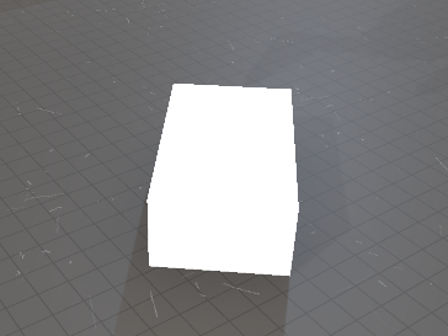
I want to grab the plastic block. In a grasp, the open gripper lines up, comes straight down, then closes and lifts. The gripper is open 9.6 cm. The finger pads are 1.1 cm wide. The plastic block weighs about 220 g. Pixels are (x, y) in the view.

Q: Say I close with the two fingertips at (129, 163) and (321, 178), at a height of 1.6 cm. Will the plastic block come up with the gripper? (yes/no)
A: yes
